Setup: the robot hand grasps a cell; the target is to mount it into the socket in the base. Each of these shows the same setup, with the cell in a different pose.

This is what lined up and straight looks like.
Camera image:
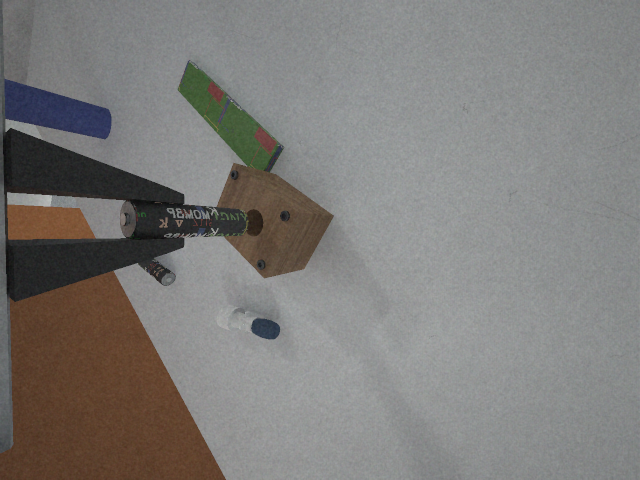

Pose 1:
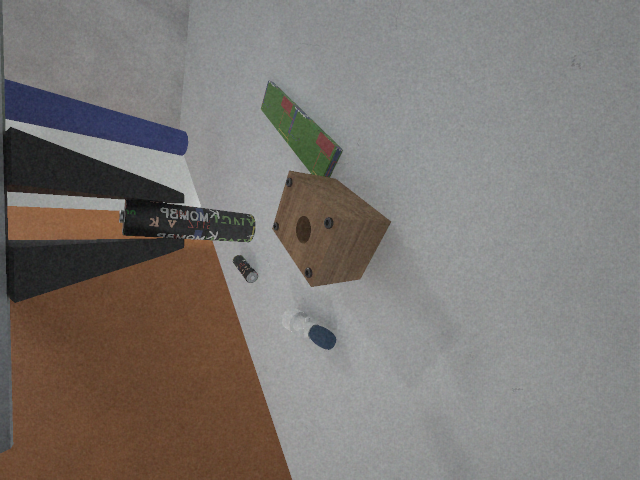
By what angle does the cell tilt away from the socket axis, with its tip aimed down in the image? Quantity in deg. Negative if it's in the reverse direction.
4
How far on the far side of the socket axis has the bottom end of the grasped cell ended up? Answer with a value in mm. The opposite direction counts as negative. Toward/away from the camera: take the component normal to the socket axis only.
6.0
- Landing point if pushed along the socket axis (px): (297, 229)

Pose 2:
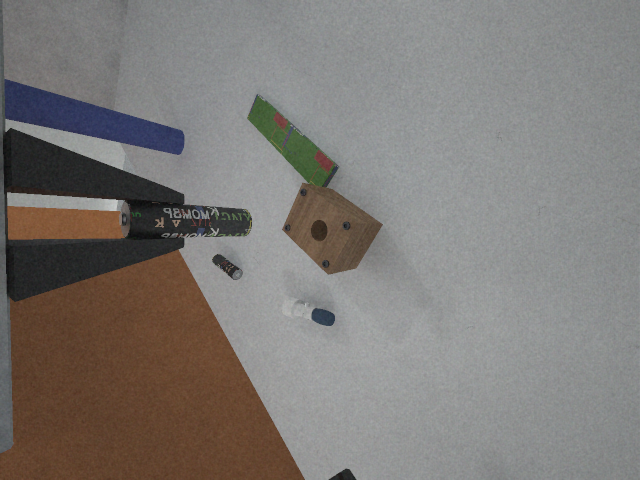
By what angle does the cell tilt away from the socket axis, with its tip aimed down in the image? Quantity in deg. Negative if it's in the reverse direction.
0
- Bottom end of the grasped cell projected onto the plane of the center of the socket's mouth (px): (319, 224)

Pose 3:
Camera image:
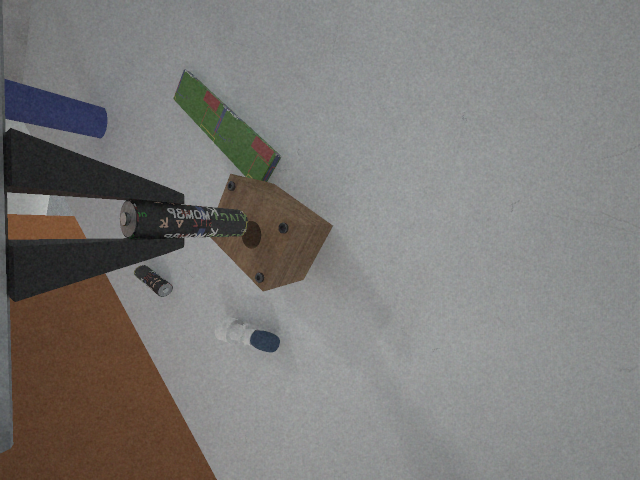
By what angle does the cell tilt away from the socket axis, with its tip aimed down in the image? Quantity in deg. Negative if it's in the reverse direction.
0
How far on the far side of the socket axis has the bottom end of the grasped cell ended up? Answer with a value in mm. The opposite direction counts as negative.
1.7
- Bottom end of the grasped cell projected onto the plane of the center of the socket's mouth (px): (249, 223)
